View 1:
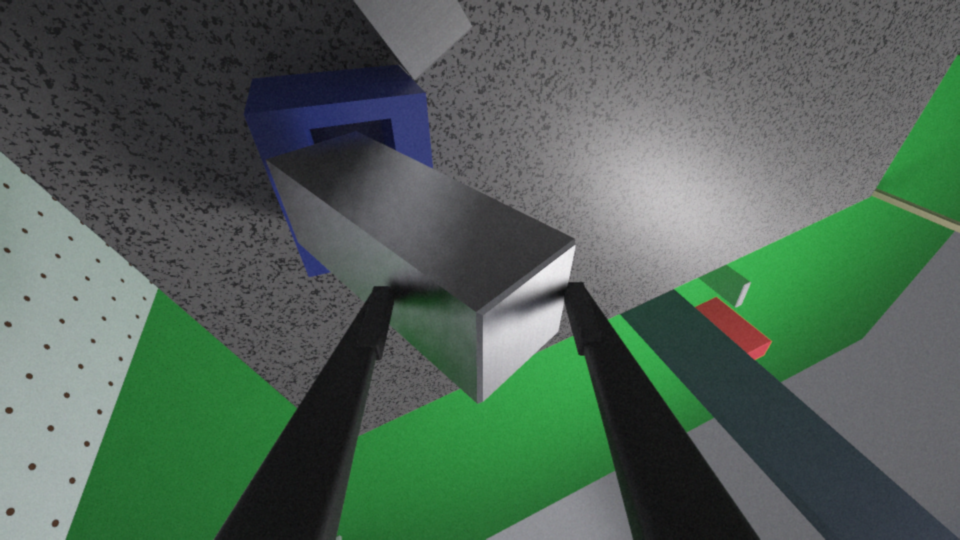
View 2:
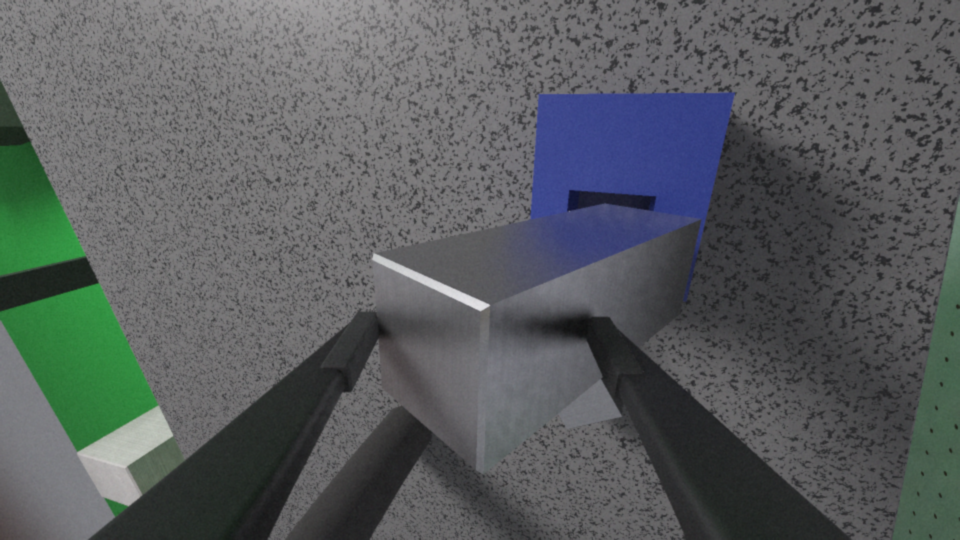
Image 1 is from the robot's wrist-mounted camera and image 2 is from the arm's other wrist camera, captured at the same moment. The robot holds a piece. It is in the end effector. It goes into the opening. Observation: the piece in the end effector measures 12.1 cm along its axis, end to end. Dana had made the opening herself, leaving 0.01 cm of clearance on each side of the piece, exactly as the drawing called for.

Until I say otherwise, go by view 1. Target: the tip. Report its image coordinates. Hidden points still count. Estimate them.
(325, 186)

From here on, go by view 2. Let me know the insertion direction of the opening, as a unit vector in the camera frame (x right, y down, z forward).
[0.36, -0.33, 0.87]

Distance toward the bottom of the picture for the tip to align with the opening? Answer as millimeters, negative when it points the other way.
-3

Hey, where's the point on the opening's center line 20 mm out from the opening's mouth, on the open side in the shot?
(602, 243)

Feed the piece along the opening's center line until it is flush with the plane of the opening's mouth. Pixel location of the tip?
(641, 241)

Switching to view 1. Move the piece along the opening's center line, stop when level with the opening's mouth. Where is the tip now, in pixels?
(321, 165)

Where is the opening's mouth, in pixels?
(358, 163)

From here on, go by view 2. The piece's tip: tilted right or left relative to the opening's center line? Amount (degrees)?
24° right

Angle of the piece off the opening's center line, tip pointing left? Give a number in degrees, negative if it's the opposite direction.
-24

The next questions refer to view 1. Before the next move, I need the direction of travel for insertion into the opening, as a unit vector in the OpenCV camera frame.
[-0.37, -0.60, 0.71]

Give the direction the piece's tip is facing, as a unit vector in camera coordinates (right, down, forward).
[-0.72, -0.46, 0.52]

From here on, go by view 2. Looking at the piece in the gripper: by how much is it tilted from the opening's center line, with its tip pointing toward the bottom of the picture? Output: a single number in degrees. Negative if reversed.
1

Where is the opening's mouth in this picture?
(605, 233)

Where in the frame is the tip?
(642, 256)

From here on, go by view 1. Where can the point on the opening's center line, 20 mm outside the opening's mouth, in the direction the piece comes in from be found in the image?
(363, 179)

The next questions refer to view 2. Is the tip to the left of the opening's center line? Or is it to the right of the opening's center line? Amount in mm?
18 mm right

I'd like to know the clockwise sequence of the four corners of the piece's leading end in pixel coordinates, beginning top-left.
(608, 206), (698, 221), (678, 310), (597, 284)

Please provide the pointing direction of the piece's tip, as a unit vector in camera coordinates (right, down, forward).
[0.71, -0.23, 0.67]

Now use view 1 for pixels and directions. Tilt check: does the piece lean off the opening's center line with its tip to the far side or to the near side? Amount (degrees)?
1° to the near side

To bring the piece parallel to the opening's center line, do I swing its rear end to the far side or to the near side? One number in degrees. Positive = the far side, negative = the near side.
-1
